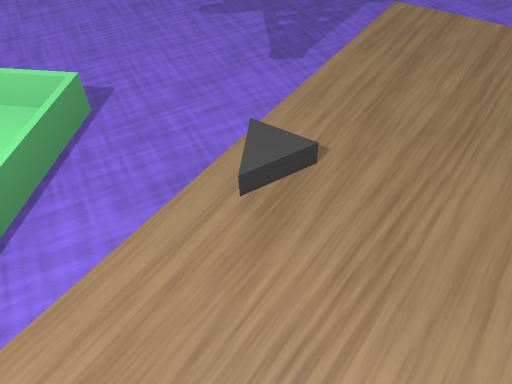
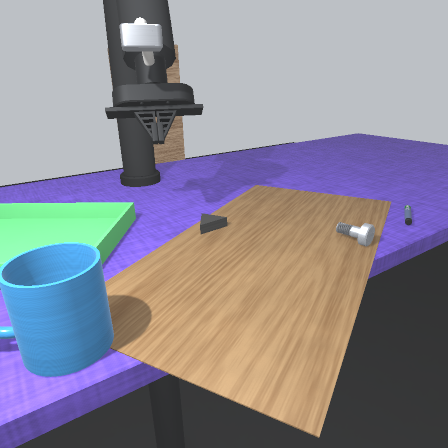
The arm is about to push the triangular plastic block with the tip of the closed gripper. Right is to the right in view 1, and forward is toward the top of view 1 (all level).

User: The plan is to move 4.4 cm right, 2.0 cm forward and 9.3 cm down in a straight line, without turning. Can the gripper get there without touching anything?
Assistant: Yes.
